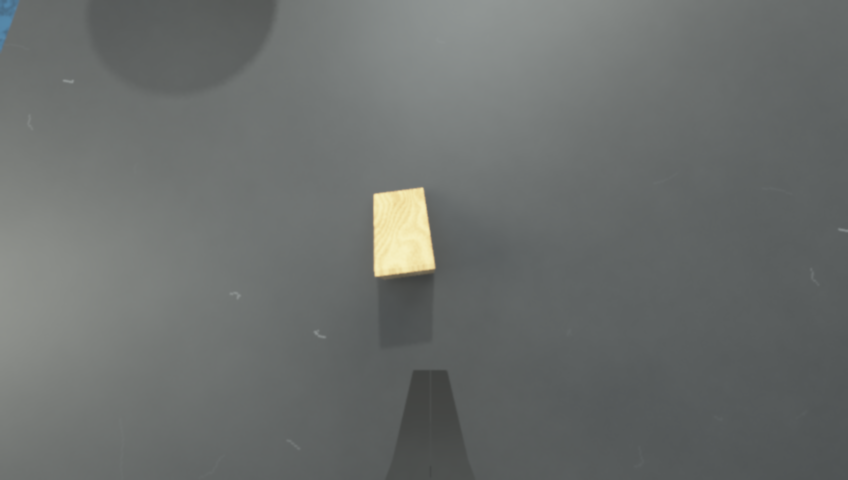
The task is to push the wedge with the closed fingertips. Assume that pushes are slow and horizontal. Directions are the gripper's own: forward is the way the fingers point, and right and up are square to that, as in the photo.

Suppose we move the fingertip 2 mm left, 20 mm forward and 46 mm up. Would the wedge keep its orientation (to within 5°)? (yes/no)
no

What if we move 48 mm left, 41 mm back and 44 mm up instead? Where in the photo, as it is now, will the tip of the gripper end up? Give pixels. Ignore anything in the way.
[236, 315]

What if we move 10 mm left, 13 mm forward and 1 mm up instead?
[405, 355]

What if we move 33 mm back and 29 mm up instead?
[430, 354]

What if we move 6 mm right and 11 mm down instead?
[445, 401]

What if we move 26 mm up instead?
[430, 313]

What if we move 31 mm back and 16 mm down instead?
[430, 477]
